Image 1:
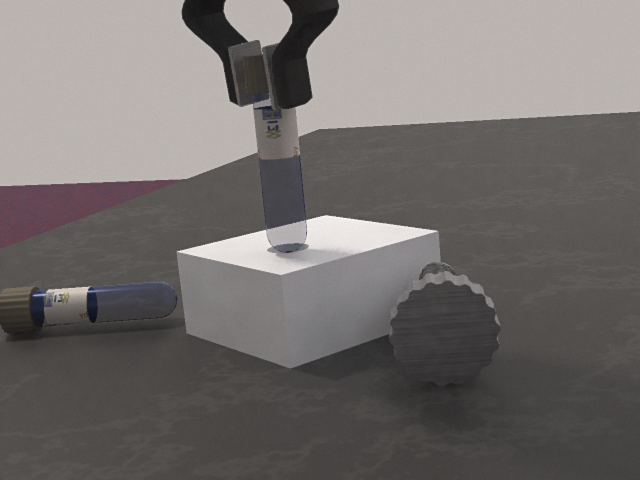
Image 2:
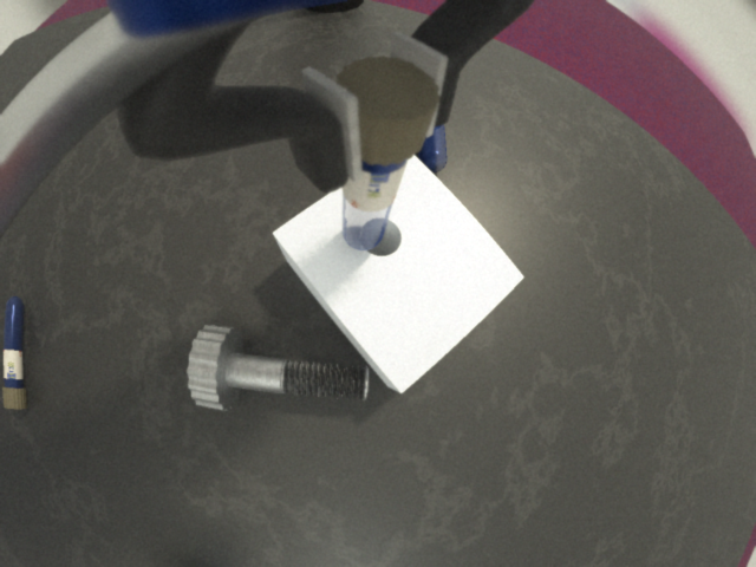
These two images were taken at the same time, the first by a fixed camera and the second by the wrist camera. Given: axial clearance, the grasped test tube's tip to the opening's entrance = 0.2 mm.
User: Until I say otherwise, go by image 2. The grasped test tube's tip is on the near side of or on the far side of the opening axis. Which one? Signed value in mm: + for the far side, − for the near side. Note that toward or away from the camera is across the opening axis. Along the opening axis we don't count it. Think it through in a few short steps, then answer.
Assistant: Image 2: bottom at (361, 237), opening at (381, 236)
Image 1: bottom at (288, 251), opening at (288, 248)
Let g be the gap along the axis, d the offset away from image 2's camera, and s the offset to the right in image 2
s ≈ -7.8 mm
In image 2 it looks -2.6 mm out along the axis: 0.4 g + 0.91 d + 0.07 s = -2.6
In image 1 it looks -1.6 mm out along the axis: 0.98 g + 0.06 d + 0.21 s = -1.6
Solving: g = 0.2 mm, d = -2.3 mm
Answer: -2.3

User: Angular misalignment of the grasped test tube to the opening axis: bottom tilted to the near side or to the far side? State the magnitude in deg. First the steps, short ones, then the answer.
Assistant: If it were straight, the grasped test tube would be seen about 23° from end-on
It's seen about 23° from end-on
Its rear end leans 23 - 23 = 0°
Answer: 0°

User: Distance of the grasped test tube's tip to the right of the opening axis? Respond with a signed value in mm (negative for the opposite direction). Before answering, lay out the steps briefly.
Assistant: Bottom at (361, 237), opening at (381, 236)
Gap along the axis ≈ 0.2 mm
Pushed straight in, it lands at (361, 237)
Its miss has a component of 18.6 px left
Scale that way ≈ 2.39 px/mm
Offset = 18.6 / 2.39 = 7.8 mm
Answer: -7.8
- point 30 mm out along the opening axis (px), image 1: (280, 177)
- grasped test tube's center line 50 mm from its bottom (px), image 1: (276, 131)
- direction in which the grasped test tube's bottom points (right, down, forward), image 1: [0.09, 0.97, 0.21]
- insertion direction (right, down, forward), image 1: [0.09, 0.97, 0.21]
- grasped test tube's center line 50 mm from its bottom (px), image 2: (373, 168)
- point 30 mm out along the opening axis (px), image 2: (391, 202)
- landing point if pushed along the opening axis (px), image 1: (288, 252)
